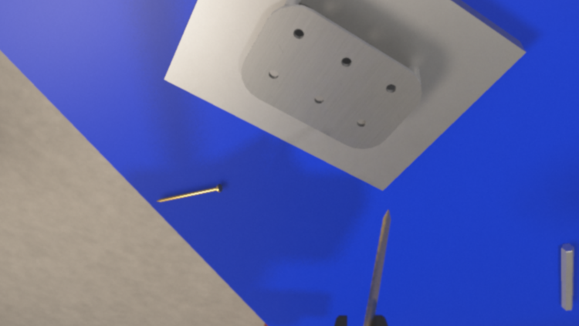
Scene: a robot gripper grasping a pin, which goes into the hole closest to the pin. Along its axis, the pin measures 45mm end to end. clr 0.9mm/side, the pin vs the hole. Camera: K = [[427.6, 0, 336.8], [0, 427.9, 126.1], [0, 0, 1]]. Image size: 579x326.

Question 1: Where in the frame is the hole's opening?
(391, 88)
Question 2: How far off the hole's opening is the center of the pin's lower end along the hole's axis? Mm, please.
66.5 mm
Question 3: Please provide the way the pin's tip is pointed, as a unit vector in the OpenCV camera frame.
[0.22, -0.63, 0.74]
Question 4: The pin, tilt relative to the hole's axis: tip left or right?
Right
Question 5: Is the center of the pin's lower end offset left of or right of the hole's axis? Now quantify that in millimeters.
Left, 2.0 mm
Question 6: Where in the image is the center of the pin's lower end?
(388, 209)
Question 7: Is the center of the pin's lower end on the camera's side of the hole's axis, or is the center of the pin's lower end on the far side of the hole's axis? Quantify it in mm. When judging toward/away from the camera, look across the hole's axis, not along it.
Camera's side, 2.1 mm
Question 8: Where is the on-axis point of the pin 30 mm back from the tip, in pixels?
(371, 310)
